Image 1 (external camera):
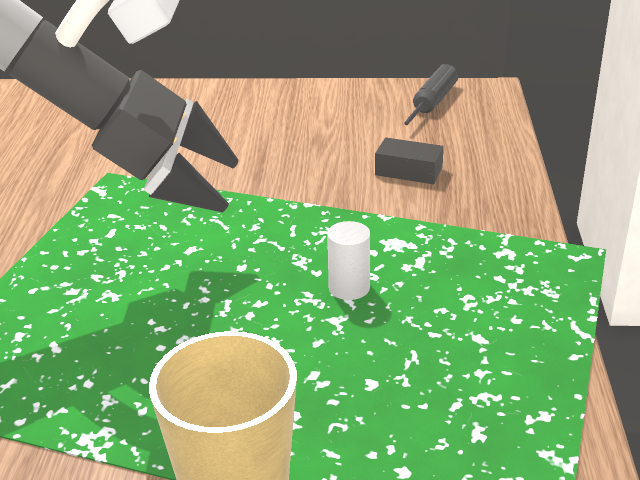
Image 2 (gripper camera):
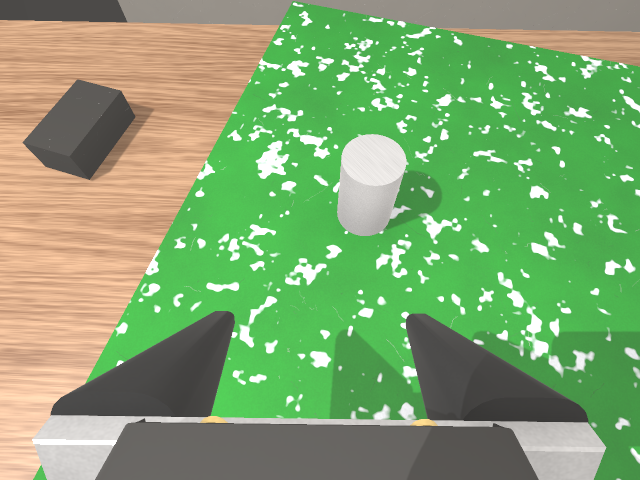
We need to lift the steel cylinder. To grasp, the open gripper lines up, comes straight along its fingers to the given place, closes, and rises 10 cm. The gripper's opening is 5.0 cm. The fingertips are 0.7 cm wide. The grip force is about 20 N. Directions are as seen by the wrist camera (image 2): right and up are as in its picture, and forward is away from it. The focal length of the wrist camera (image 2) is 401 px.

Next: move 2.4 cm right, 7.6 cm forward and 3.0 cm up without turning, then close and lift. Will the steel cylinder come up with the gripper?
No.

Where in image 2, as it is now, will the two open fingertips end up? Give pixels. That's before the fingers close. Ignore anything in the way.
(317, 226) and (421, 227)
